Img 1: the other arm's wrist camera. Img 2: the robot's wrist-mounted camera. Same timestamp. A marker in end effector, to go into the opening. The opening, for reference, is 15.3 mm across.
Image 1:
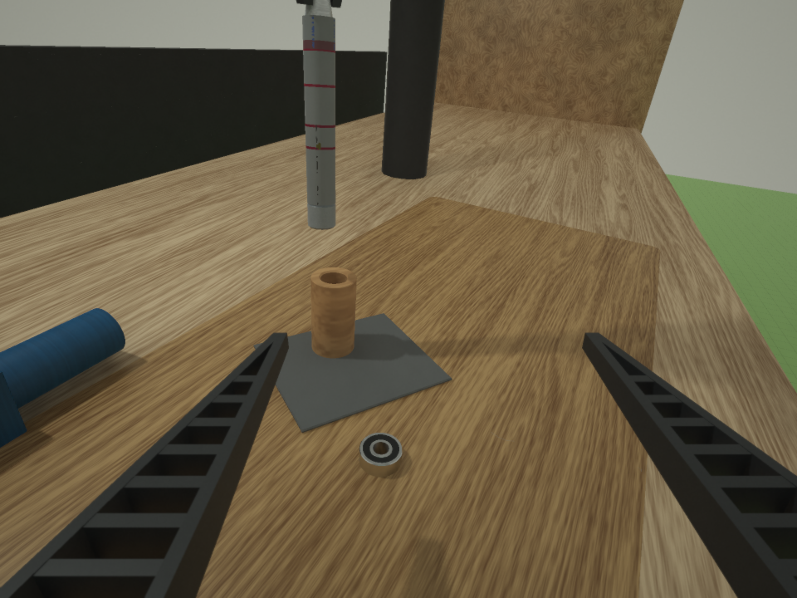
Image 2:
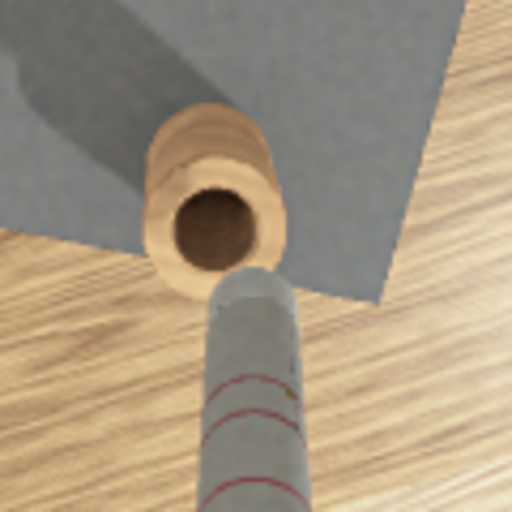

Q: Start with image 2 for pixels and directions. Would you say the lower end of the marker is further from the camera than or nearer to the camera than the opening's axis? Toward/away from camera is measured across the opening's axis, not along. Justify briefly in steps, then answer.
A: Image 2: leading end at x=252, y=307, opening at x=214, y=231
Image 1: leading end at x=321, y=226, opening at x=333, y=276
Let g be the gap along the axis, d the offset away from image 2's camera, and s the offset to the right in image 2
s ≈ 4.9 mm
In image 2 it looks 12.6 mm out along the axis: 0.27 g + 0.96 d - 0.03 s = 12.6
In image 1 it looks 26.9 mm out along the axis: 0.89 g + 0.32 d - 0.32 s = 26.9
Solving: g = 30.3 mm, d = 4.8 mm
Final answer: further

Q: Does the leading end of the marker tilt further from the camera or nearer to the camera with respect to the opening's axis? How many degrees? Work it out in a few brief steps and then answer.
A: If it were straight, the marker would be seen about 19° from end-on
It's seen about 23° from end-on
Its rear end leans 23 - 19 = 4° further from the camera, so its leading end points nearer to the camera
Final answer: nearer, 4 degrees

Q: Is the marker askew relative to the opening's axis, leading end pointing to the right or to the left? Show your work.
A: Leading end at x=252, y=307
50 mm back along its center line: x=253, y=457
If it were straight, that would be at x=270, y=429
The difference has a component of 19.8 px to the left
At about 7.49 px/mm, that's 19.8 / 7.49 = 2.6 mm
Its rear end leans asin(2.6 / 50) = 3° that way, so its leading end points to the right
Final answer: right

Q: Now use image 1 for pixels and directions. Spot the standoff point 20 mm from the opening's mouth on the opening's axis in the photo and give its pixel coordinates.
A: x=334, y=244

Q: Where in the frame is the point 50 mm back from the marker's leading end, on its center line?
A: x=320, y=127

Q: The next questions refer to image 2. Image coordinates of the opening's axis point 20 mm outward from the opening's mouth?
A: x=217, y=264

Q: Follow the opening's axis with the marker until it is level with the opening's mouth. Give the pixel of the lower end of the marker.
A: x=244, y=253

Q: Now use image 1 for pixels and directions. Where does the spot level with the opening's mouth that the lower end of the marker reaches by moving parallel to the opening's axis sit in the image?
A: x=321, y=276

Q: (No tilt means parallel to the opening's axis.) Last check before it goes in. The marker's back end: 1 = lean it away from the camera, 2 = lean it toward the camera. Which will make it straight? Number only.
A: 2

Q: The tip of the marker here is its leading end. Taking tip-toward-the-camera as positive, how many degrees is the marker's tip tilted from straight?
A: 5 degrees
